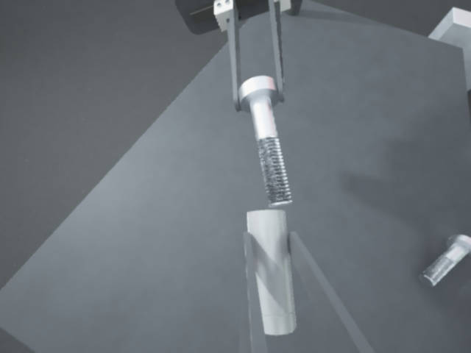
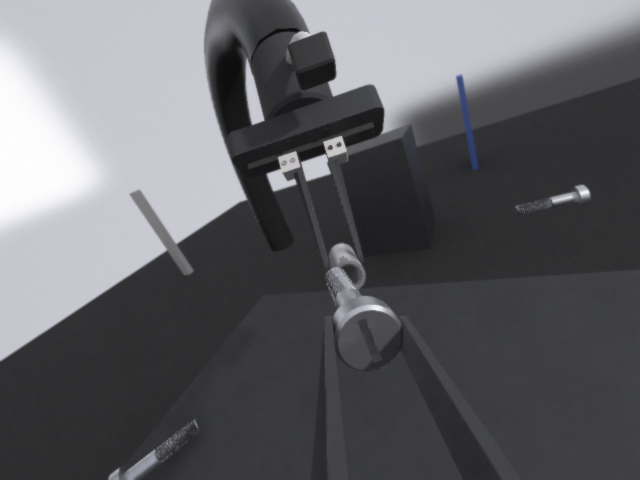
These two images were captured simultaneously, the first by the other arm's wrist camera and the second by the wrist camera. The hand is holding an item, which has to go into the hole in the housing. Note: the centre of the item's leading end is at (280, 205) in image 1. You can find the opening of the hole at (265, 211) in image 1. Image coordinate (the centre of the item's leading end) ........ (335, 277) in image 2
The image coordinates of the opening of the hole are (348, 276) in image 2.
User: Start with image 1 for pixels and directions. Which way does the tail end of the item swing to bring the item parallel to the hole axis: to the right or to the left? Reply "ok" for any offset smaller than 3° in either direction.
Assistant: right
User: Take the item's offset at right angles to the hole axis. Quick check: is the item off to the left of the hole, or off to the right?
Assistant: It's off to the right.
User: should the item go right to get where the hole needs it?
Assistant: no
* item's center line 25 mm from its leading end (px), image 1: (273, 169)
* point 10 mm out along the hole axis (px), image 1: (264, 197)
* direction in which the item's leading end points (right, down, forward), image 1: [0.14, 0.95, -0.27]
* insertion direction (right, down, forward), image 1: [0.04, 0.96, -0.26]
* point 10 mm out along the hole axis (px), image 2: (350, 280)
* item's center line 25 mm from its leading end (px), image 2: (341, 288)
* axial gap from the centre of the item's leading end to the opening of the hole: 4 mm
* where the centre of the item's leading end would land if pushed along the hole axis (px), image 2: (335, 275)
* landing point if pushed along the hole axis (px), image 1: (280, 210)
